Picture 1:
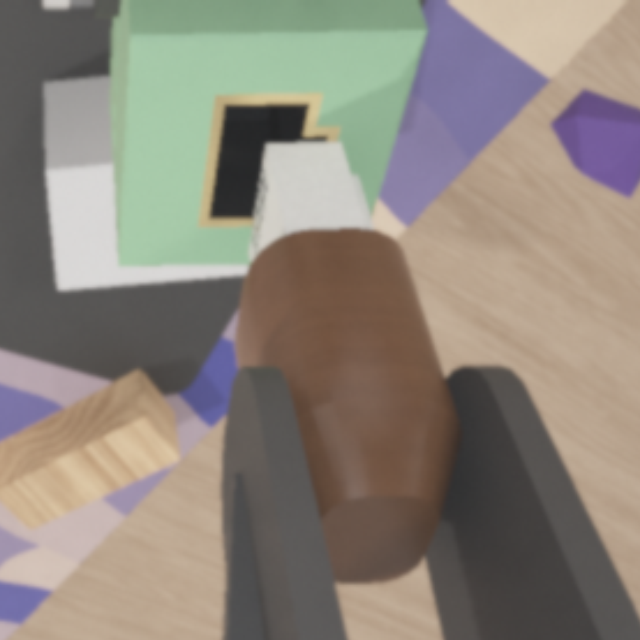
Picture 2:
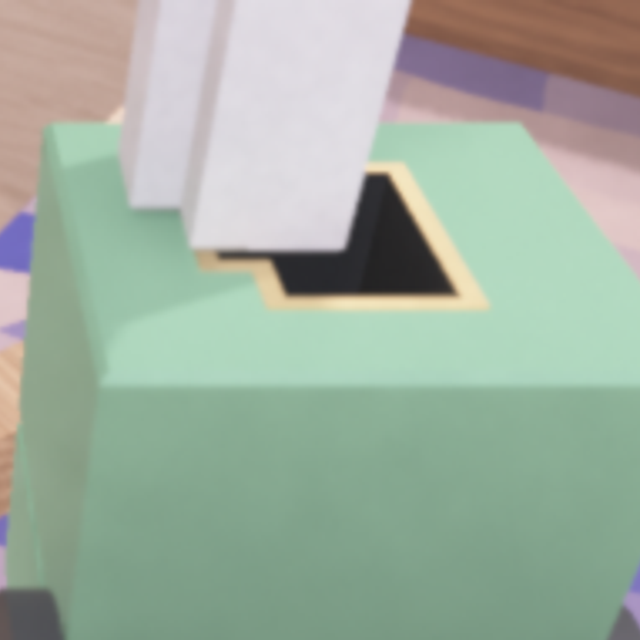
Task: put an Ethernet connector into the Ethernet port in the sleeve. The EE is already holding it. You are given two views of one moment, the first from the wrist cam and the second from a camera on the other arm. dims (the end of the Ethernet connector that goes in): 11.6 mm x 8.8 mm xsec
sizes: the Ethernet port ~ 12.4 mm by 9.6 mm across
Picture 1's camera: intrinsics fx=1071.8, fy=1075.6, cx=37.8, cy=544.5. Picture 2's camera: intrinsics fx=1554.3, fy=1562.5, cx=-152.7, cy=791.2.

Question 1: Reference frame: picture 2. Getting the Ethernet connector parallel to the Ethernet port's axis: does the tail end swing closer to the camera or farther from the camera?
Farther
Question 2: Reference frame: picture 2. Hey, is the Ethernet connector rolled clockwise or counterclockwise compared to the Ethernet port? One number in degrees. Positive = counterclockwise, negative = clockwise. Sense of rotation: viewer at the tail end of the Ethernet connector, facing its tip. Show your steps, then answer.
Across its tip, its midline runs from [147, 184] to [340, 184]
Matched to the Ethernet port, that would run from [147, 184] to [340, 184]
So it's rolled about 0°
=> 0
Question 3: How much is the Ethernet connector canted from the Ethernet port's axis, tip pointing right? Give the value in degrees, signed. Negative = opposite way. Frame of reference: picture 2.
-2
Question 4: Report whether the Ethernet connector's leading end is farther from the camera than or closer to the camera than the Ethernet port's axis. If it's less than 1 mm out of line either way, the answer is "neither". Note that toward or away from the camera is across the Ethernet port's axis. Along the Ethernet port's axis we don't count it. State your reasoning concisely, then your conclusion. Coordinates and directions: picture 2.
Picture 2: tip at [243, 184], Ethernet port at [339, 231]
Picture 1: tip at [292, 198], Ethernet port at [256, 164]
Let g be the gap along the axis, d the offset away from picture 2's camera, and s the offset to the right in picture 2
s ≈ -4.5 mm
In picture 2 it looks 1.4 mm out along the axis: 0.91 g + 0.41 d + 0.01 s = 1.4
In picture 1 it looks 2.7 mm across the axis (right is positive): -0.53 d - 0.85 s = 2.7
Solving: g = 0.6 mm, d = 2.1 mm
=> Farther
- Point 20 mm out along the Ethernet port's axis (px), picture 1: [282, 325]
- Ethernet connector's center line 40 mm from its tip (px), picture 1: [370, 536]
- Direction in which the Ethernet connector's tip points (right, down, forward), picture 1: [0.01, -0.79, 0.62]
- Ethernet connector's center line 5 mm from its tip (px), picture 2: [266, 74]
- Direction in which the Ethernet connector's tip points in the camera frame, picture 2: [0.00, 0.65, 0.76]
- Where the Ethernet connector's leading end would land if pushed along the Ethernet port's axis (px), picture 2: [241, 198]
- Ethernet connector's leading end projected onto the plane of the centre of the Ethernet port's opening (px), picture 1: [291, 194]
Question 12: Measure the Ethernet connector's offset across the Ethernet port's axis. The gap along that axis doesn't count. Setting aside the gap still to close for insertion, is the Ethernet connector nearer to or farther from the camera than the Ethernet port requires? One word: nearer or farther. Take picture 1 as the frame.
farther
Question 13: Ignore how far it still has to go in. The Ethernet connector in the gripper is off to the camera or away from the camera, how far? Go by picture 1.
Away from the camera, 4.3 mm.
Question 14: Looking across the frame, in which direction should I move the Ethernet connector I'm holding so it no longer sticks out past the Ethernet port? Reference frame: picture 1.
To the left.
